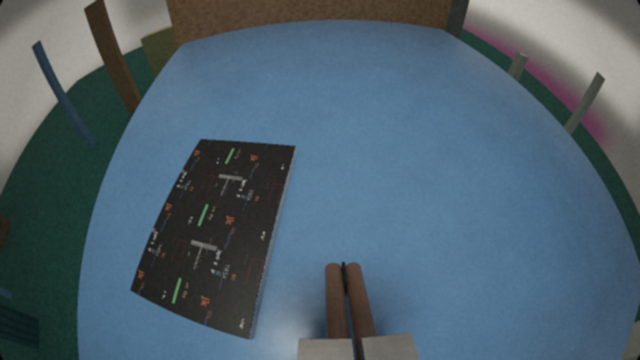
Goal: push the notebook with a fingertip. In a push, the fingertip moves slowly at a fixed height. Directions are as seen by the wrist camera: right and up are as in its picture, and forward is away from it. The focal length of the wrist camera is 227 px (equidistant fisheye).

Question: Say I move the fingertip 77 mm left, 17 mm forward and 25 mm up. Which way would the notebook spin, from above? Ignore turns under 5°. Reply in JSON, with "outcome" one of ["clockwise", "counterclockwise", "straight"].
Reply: {"outcome": "straight"}
